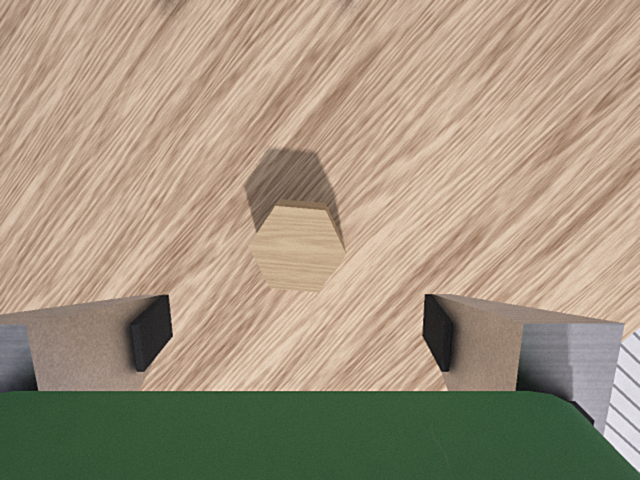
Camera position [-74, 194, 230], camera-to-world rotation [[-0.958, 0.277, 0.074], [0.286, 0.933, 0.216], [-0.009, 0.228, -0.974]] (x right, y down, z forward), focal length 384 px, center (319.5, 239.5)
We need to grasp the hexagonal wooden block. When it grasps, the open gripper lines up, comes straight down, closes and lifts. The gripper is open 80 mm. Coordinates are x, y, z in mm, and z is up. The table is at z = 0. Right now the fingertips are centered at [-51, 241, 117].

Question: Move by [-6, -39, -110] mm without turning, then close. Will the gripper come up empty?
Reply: Yes

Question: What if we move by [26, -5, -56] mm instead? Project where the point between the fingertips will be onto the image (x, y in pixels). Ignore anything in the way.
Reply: [246, 269]

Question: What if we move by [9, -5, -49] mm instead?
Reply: [281, 264]

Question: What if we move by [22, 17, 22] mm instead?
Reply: [235, 423]

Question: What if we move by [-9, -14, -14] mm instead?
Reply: [312, 253]
